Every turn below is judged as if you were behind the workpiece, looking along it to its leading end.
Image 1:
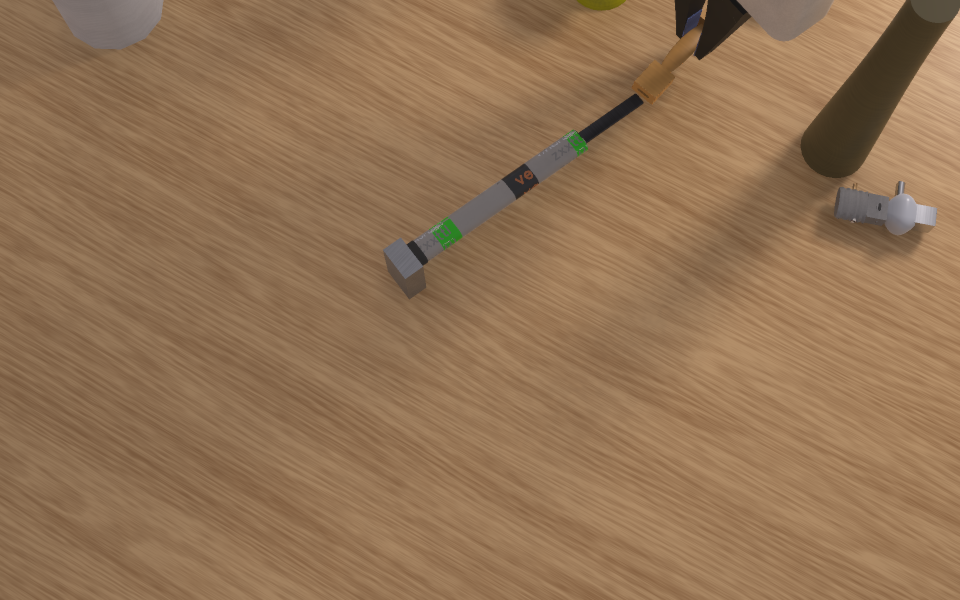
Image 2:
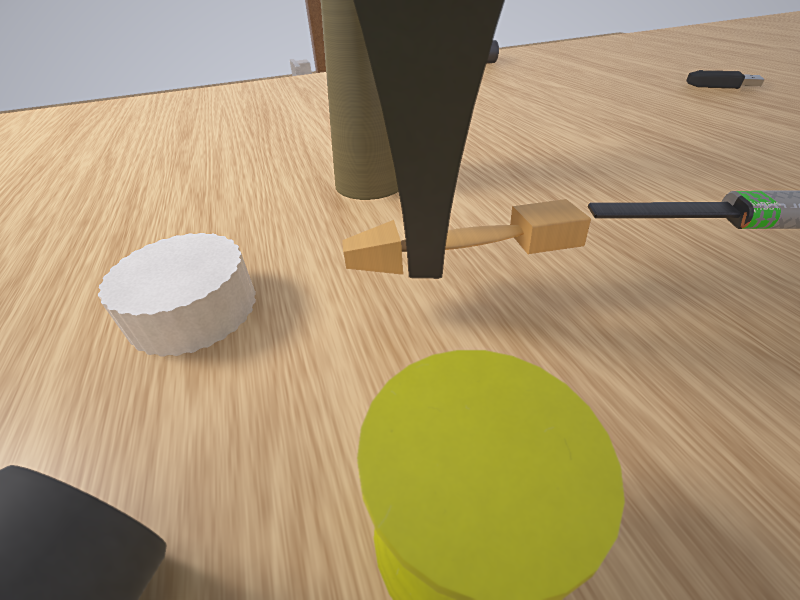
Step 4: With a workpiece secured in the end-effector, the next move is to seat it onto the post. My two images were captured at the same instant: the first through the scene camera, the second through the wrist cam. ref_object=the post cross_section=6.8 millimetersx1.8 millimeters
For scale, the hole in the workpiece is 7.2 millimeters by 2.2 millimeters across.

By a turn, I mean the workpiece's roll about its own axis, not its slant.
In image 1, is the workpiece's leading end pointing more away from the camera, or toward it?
Toward

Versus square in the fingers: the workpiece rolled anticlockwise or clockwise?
Anticlockwise

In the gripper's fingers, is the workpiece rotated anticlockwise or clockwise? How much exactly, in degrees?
5° anticlockwise

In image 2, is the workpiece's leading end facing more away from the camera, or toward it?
Away
